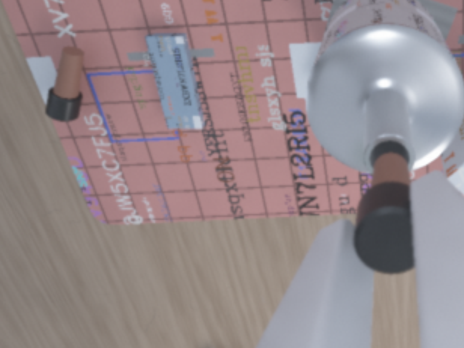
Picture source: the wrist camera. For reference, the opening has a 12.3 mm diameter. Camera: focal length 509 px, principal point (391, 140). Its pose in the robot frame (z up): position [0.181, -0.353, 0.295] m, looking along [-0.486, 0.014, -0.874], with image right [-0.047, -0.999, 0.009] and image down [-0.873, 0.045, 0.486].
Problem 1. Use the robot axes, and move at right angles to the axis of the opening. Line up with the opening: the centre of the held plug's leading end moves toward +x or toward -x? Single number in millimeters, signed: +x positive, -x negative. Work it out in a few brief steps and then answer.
Move to the right ≈ -0.2 mm, along [0.01, -1.00, -0.03]
Move away from the viewer ≈ 1.5 mm, along [-1.00, -0.01, 0.07]
x: -0.2 × 0.01 + 1.5 × -1.0 = -1.5 mm
=> -1.5
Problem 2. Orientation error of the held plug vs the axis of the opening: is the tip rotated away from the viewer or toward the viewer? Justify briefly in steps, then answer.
If it were straight, the held plug would be seen about 28° from end-on
It's seen about 22° from end-on
Its tail end leans 28 - 22 = 6° toward the viewer, so its tip points away from the viewer
=> away
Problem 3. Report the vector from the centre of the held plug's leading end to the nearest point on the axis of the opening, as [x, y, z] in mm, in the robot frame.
[-1.5, 0.2, 0.1]
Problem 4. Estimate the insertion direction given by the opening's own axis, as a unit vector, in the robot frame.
[-0.07, 0.03, -1.00]
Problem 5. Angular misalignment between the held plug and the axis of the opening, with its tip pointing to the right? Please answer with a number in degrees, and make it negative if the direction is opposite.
1
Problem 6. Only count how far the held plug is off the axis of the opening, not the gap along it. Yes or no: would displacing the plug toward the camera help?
No
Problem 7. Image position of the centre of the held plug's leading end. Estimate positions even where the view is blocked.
(390, 169)
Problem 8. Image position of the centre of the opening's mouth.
(389, 158)
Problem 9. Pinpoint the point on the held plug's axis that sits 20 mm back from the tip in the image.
(391, 199)
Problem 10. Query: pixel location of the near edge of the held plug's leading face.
(389, 153)
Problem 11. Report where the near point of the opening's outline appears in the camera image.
(388, 140)
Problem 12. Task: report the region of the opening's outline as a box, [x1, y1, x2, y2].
[369, 140, 409, 176]
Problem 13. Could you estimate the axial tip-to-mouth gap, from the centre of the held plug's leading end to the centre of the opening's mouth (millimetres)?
9.5
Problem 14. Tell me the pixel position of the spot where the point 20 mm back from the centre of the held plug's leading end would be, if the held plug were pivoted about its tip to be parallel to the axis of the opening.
(393, 207)
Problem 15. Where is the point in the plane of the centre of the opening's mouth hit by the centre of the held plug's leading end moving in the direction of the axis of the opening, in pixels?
(389, 154)
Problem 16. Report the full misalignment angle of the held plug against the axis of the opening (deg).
6
